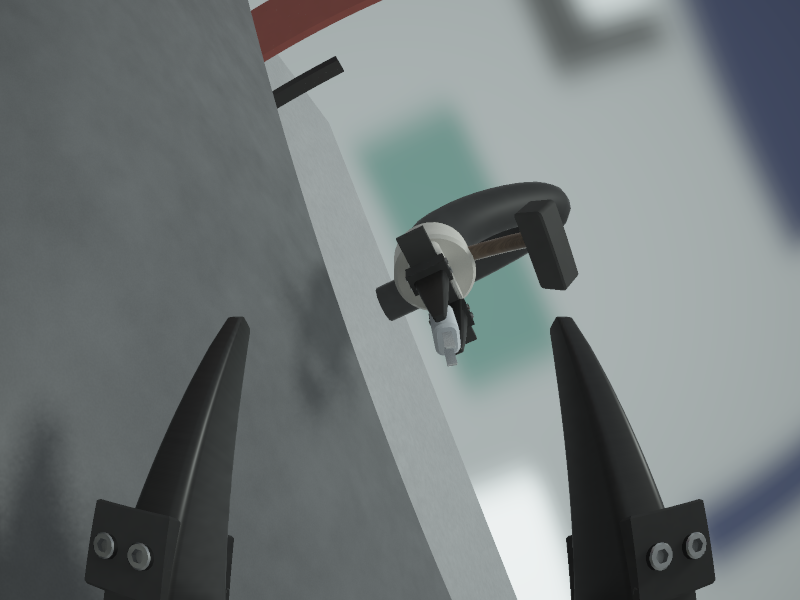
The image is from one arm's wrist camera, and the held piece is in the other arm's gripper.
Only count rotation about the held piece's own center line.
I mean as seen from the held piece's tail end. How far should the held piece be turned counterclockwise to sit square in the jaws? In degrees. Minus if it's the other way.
-17
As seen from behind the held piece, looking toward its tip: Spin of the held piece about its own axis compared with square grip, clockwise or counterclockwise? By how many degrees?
Counterclockwise, 17°
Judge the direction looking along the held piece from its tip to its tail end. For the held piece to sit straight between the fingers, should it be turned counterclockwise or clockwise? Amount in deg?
Counterclockwise, 17°
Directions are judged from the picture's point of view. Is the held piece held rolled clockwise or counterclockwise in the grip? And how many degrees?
Clockwise, 17°
